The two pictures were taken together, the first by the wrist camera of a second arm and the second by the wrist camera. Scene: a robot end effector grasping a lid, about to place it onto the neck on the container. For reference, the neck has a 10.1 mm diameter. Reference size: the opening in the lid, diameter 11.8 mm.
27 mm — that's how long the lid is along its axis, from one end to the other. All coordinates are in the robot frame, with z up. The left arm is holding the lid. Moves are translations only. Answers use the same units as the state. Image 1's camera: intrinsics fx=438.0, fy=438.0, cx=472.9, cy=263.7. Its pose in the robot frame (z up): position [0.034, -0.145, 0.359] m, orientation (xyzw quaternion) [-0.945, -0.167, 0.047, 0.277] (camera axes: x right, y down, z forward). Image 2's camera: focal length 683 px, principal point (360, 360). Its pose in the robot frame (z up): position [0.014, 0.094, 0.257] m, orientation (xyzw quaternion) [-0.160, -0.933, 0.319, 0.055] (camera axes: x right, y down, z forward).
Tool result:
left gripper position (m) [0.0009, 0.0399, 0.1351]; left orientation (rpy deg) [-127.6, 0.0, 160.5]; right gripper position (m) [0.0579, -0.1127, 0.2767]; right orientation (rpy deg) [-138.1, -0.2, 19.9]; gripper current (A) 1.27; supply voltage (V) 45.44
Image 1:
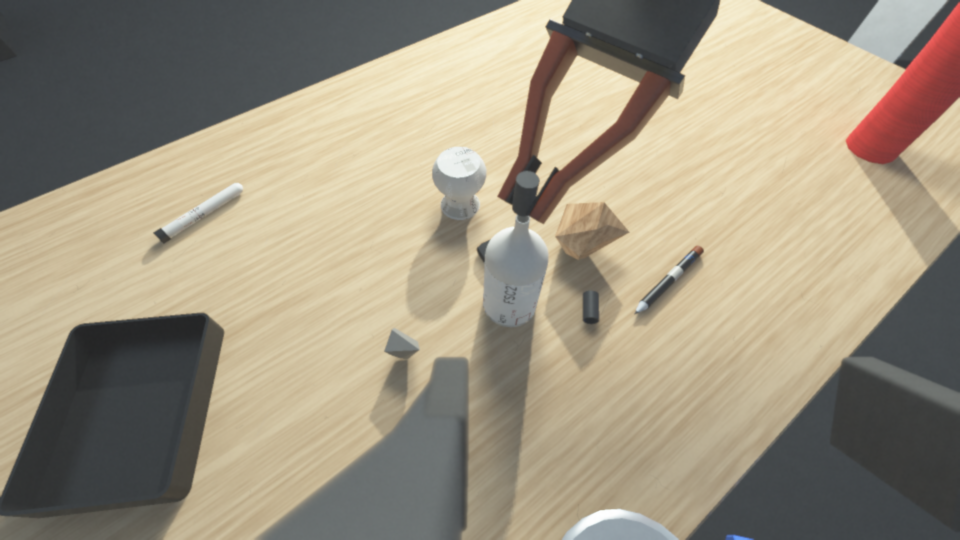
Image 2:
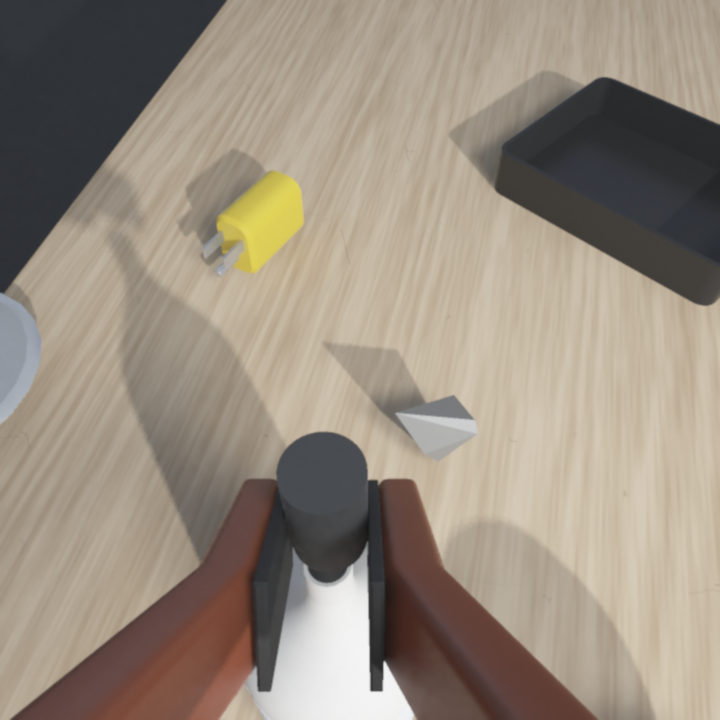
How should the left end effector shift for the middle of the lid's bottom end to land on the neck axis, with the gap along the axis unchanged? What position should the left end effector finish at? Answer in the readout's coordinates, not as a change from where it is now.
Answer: [0.0021, 0.0407, 0.1351]

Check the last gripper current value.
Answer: 1.27 A

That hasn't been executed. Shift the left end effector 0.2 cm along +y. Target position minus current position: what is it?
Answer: [0.0000, 0.0020, 0.0000]
